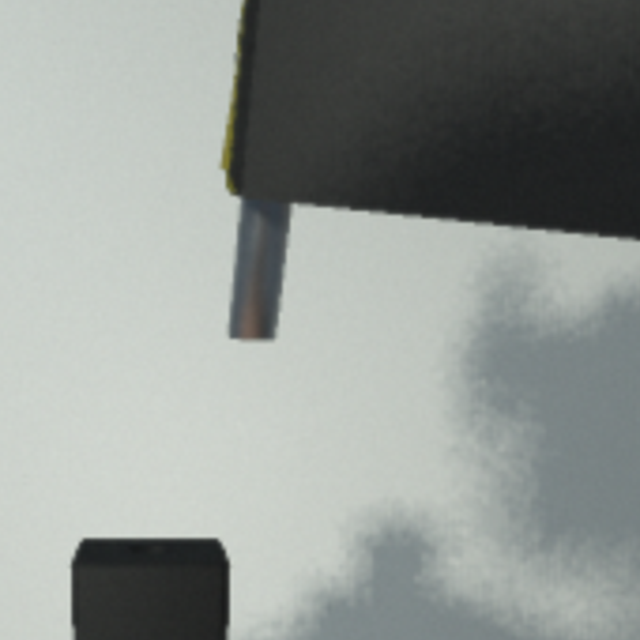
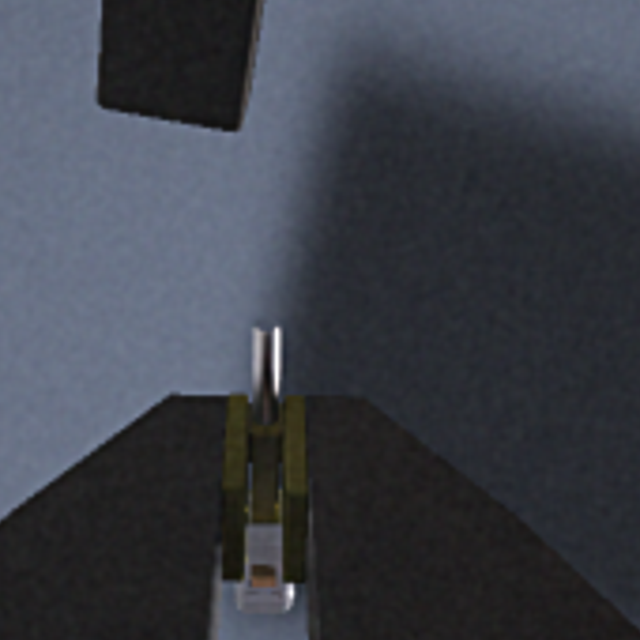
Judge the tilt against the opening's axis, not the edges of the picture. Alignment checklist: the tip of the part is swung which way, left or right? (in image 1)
left
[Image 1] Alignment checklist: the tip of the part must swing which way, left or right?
right
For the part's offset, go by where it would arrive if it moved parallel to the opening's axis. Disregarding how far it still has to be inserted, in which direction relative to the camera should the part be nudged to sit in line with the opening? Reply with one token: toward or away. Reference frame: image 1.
away
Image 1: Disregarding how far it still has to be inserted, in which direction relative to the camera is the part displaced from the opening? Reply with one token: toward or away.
toward
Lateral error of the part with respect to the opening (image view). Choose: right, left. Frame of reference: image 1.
Right
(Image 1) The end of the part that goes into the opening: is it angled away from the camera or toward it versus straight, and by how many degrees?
Away from the camera, 8.8°
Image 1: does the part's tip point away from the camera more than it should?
yes
